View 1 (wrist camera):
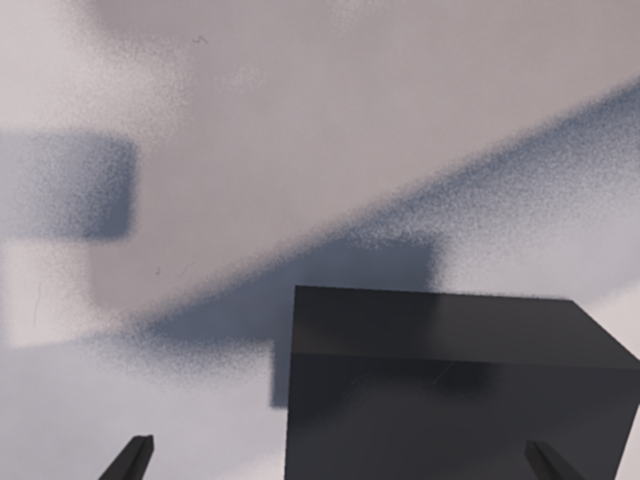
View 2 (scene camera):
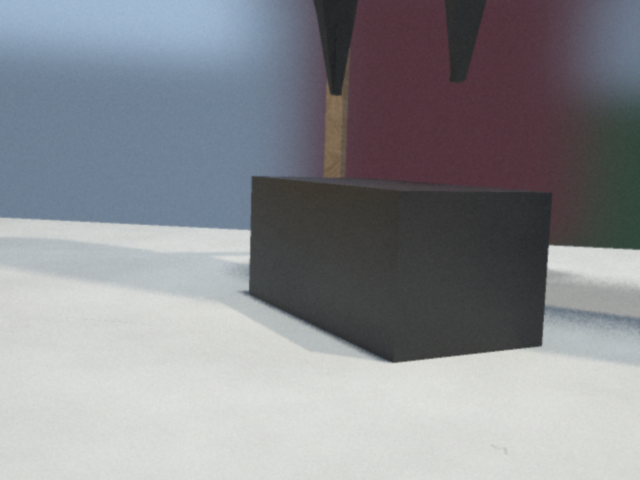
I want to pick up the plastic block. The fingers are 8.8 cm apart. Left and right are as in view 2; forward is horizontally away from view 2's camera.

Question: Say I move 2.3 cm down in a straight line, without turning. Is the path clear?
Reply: Yes
